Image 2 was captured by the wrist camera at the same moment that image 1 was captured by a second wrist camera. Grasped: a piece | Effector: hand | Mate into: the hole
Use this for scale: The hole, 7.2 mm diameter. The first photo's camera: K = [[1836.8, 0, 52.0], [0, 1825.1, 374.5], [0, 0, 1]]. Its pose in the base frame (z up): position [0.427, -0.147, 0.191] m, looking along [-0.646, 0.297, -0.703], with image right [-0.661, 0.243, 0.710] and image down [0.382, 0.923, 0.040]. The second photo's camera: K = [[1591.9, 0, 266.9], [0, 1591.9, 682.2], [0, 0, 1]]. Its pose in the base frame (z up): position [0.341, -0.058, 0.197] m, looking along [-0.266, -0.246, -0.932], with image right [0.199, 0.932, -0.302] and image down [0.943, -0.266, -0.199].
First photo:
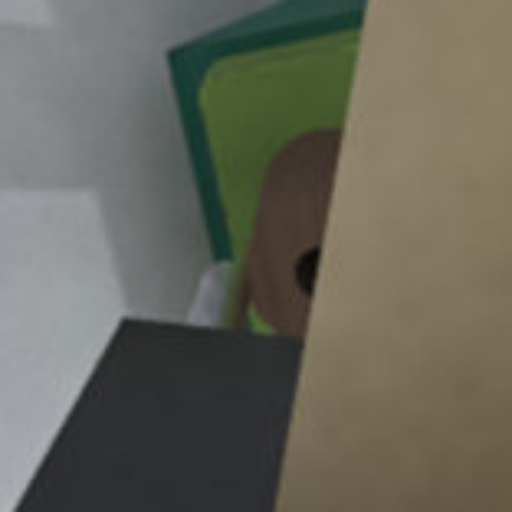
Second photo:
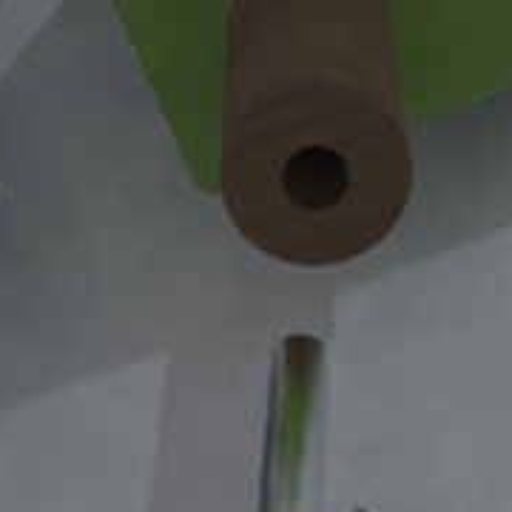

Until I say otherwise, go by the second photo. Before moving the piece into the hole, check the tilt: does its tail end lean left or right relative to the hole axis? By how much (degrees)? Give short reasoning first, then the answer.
Leading end at (300, 357)
20 mm back along its center line: (292, 470)
If it were straight, that would be at (304, 471)
The difference has a component of 11.1 px left
At about 10.71 px/mm, that's 11.1 / 10.71 = 1.0 mm
Its tail end leans asin(1.0 / 20) = 3° that way, so its leading end points right
So: left, 3 degrees
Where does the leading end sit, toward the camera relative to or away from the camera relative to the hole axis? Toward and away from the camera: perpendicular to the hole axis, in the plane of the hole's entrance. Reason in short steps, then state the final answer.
The second photo: leading end at (300, 357), hole at (315, 178)
The first photo: leading end at (227, 285), hole at (322, 273)
Let g be the gap along the axis, d the offset away from the second photo's camera, and s the offset to the right in the second photo
s ≈ -2.3 mm
In the second photo it looks 17.4 mm out along the axis: 0.43 g + 0.9 d + 0.01 s = 17.4
In the first photo it looks -11.2 mm across the axis (right is positive): -1.0 d - 0.03 s = -11.2
Solving: g = 16.9 mm, d = 11.3 mm
So: away
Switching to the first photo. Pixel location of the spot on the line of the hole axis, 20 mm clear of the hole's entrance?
(318, 321)
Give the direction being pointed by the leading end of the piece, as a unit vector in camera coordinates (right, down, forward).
[0.15, -0.29, 0.94]
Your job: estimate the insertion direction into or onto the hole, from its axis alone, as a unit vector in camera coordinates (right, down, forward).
[0.16, -0.34, 0.93]
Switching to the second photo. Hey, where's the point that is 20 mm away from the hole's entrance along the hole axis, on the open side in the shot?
(320, 270)
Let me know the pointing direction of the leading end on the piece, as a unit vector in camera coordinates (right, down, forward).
[0.05, -0.68, 0.73]
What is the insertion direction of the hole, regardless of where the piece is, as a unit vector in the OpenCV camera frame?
[0.00, -0.68, 0.73]
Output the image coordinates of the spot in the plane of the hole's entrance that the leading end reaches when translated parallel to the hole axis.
(298, 275)
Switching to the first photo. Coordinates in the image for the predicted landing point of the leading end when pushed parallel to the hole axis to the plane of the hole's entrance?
(237, 246)
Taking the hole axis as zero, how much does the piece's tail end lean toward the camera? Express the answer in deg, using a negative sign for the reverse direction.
3
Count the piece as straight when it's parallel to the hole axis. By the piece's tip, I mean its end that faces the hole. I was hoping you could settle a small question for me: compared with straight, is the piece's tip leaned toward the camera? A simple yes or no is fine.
No
